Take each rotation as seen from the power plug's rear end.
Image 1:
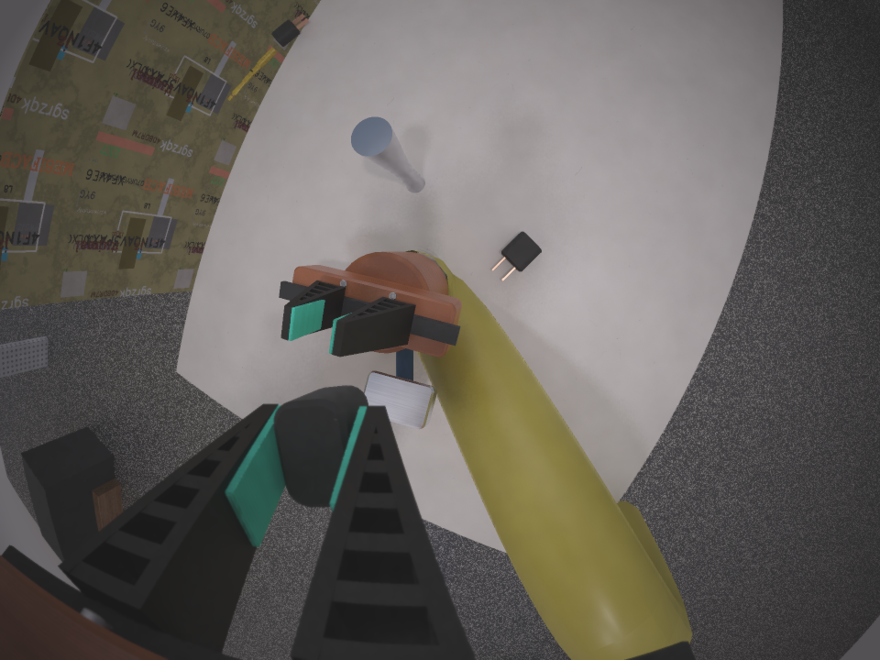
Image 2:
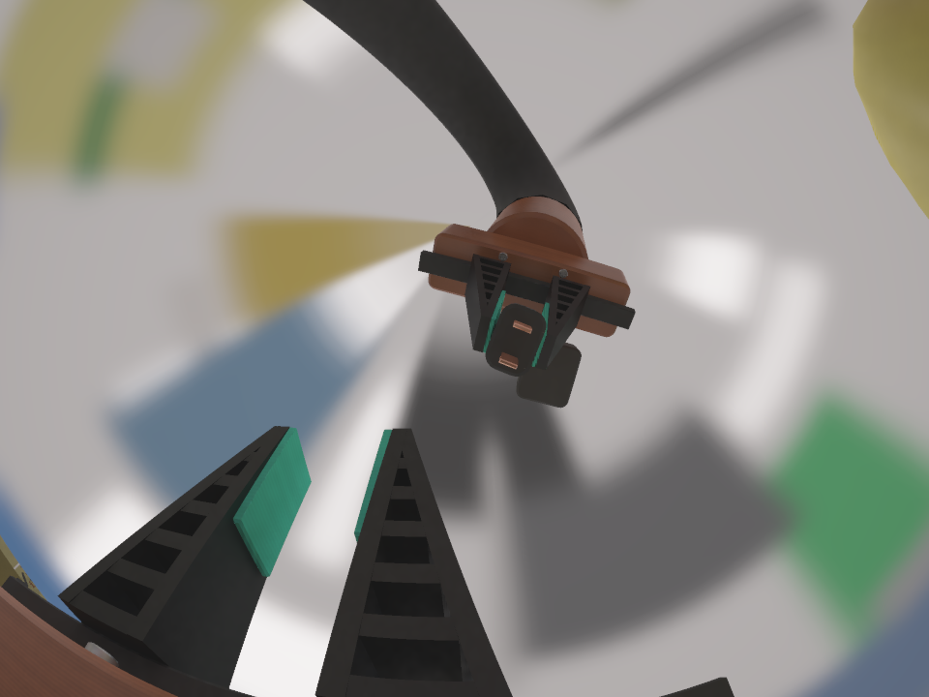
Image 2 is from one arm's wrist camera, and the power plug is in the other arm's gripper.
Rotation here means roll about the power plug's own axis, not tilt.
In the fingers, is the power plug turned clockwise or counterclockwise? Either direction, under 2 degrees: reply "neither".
counterclockwise
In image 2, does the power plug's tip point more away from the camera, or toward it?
toward
